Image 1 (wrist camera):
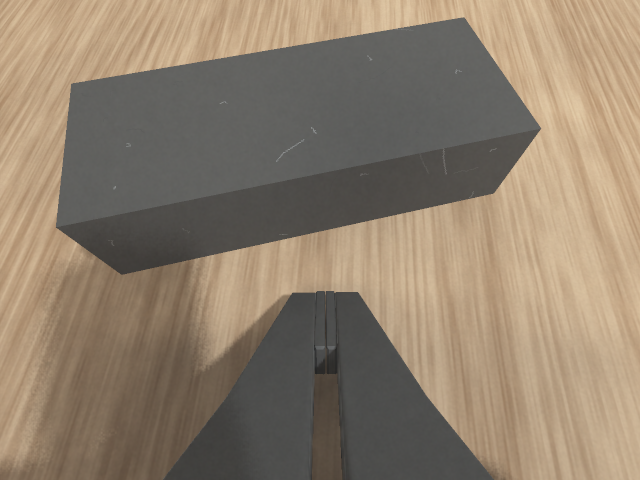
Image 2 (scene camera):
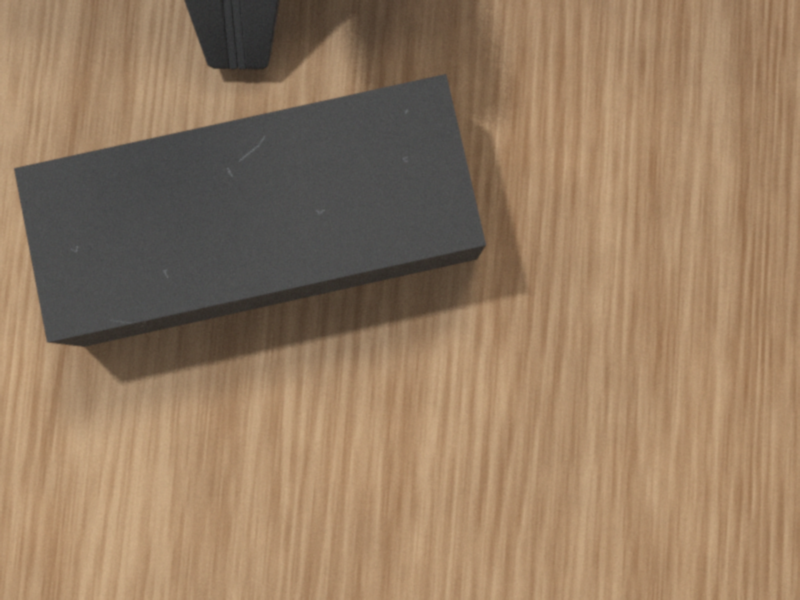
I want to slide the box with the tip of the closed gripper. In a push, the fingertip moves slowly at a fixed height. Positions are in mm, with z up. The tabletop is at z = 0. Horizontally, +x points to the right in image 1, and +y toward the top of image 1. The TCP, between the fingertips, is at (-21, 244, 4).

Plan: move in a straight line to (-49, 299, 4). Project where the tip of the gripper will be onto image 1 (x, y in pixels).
(239, 143)

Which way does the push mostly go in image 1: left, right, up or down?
up

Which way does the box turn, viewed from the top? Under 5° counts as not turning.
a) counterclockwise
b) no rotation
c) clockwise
c

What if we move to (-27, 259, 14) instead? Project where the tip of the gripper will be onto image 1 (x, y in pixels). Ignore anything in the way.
(302, 237)

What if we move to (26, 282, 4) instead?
(475, 183)
